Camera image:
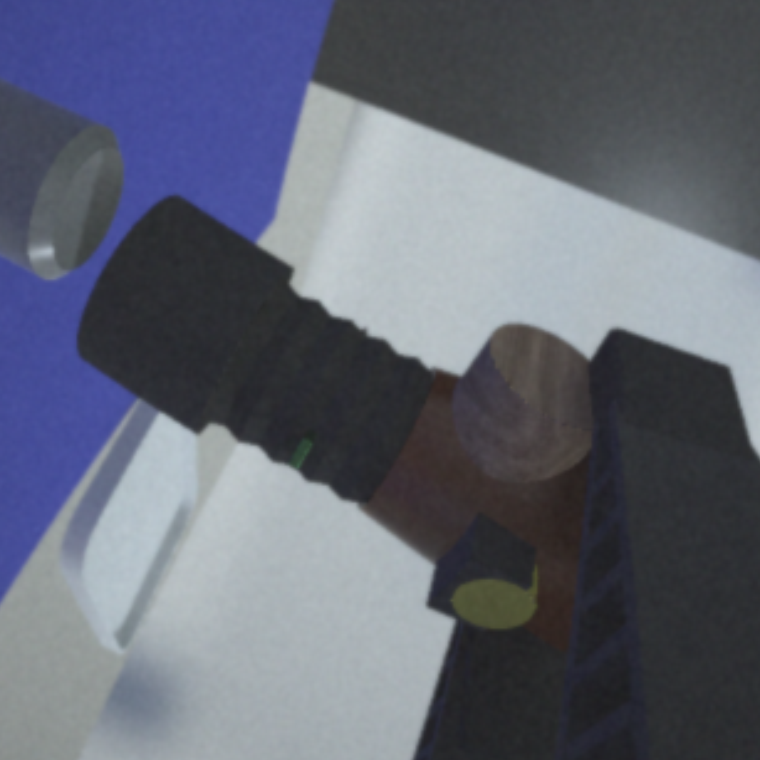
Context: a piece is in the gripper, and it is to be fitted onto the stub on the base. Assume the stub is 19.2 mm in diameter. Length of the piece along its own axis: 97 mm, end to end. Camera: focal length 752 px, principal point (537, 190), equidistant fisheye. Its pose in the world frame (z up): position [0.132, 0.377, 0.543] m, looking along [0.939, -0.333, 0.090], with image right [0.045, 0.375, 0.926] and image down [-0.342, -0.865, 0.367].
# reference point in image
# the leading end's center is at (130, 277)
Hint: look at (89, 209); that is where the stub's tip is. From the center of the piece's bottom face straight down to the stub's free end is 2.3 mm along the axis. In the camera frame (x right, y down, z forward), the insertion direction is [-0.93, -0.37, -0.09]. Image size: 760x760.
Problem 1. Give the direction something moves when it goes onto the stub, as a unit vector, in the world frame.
[0.00, 0.00, -1.00]
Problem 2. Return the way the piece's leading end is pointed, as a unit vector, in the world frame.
[0.01, 0.17, -0.99]
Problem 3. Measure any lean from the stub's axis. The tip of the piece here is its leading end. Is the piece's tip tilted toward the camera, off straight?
Yes.
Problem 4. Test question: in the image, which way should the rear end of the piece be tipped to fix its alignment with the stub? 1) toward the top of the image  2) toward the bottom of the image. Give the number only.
1
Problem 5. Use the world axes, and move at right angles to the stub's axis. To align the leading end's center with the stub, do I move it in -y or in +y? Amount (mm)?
+y, 13.4 mm
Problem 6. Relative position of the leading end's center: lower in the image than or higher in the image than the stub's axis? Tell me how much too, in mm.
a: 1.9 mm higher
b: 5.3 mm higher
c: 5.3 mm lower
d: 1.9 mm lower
c
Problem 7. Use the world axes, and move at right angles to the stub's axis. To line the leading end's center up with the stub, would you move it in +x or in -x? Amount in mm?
-x, 9.2 mm
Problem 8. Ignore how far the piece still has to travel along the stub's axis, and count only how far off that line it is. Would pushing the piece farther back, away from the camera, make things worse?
Yes
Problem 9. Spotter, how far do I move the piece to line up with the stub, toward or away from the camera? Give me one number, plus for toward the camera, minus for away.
+15.3 mm
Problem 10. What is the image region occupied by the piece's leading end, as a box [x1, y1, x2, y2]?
[75, 193, 182, 358]
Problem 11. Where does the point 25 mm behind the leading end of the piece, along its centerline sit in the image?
(287, 376)
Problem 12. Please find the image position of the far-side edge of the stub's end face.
(112, 222)
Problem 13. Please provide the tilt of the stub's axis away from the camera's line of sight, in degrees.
64.2 degrees
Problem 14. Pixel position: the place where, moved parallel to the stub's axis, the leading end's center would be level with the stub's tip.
(116, 270)
